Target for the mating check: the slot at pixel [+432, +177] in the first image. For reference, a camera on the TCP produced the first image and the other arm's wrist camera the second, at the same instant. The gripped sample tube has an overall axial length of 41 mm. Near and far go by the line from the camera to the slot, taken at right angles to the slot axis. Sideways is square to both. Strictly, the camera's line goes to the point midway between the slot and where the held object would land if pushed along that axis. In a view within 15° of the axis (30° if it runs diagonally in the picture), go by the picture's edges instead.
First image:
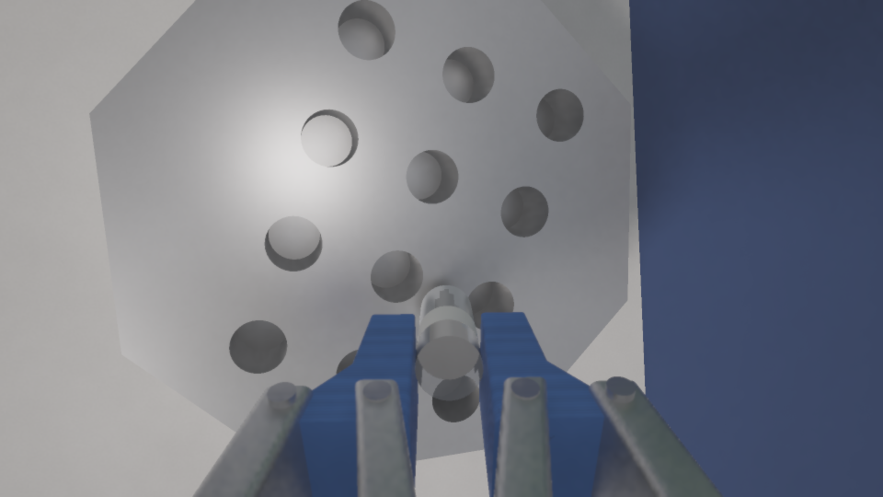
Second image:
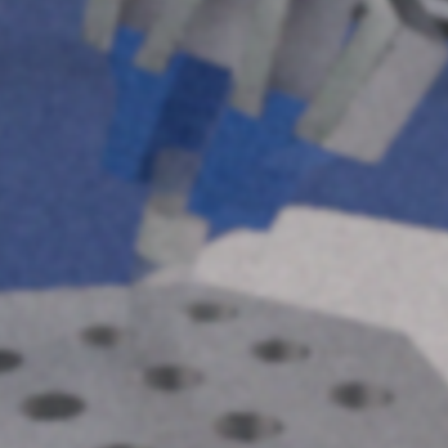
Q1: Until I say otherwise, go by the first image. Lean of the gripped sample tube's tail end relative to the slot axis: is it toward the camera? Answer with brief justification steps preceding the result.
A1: Tip at (446, 308)
30 mm back along its center line: (448, 348)
If it were straight, that would be at (481, 343)
The difference has a component of 24.2 px toward the camera
At about 4.32 px/mm, that's 24.2 / 4.32 = 5.6 mm
Its tail end leans asin(5.6 / 30) = 11° that way, so its tip points away from the camera
Answer: yes
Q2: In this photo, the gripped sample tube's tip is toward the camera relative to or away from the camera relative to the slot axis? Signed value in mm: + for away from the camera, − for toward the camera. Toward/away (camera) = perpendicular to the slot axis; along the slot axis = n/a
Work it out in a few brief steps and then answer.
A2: The first image: tip at (446, 308), slot at (432, 177)
The second image: tip at (149, 335), slot at (52, 406)
Let g be the gap along the axis, d the offset away from the first image's camera, and s the offset downward in the first image
s ≈ 28.2 mm
In the first image it looks 7.4 mm out along the axis: 0.23 g + 0.89 d - 0.41 s = 7.4
In the second image it looks 14.6 mm out along the axis: 0.91 g + 0.4 d + 0.11 s = 14.6
Solving: g = 3.7 mm, d = 20.4 mm
Answer: 20.4
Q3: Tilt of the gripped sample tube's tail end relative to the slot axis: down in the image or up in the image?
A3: down
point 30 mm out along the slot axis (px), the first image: (465, 180)
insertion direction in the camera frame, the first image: [-0.24, -0.15, 0.96]
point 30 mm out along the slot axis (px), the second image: (46, 263)
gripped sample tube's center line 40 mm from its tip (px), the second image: (188, 167)
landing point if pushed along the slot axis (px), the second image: (149, 351)
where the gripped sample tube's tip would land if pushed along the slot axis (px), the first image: (442, 305)
